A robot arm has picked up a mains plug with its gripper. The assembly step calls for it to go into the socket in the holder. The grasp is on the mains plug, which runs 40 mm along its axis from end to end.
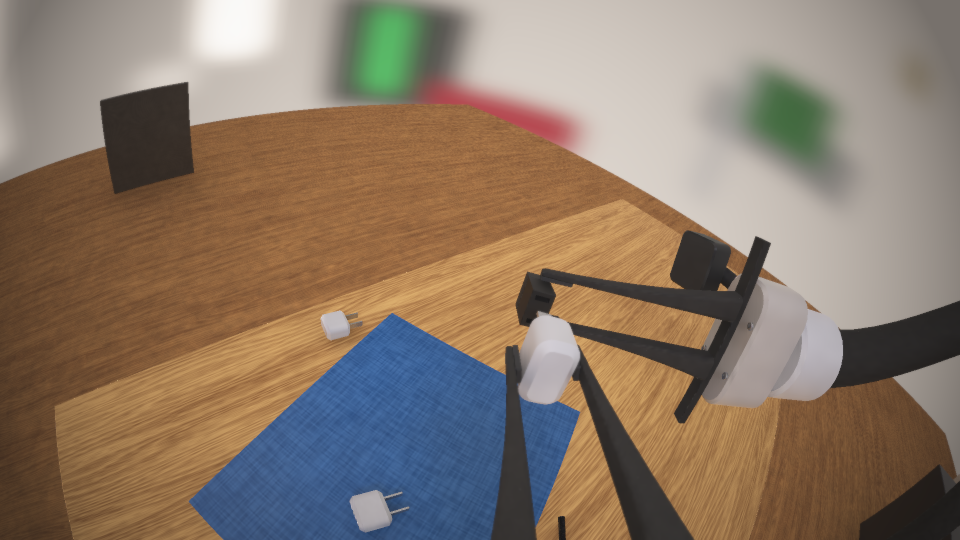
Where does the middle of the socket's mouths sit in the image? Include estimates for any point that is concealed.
[537, 310]
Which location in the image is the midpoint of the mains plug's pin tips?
[538, 326]
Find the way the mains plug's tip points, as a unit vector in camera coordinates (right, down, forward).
[0.04, -0.33, 0.94]
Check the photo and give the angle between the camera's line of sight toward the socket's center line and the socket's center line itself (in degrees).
29°
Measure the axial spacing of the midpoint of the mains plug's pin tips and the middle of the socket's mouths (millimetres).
15 mm
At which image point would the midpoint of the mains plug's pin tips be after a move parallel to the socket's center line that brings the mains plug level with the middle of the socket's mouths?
[534, 311]
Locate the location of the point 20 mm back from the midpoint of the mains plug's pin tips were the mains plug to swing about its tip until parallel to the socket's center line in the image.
[545, 350]
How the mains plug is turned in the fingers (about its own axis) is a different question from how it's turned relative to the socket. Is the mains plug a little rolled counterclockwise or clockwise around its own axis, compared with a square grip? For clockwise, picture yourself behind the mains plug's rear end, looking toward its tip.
Clockwise
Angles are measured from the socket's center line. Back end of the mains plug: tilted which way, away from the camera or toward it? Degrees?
Toward the camera, 2°
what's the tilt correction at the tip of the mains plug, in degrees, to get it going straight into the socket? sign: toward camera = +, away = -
+2°
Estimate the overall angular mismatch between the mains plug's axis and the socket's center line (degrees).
3°
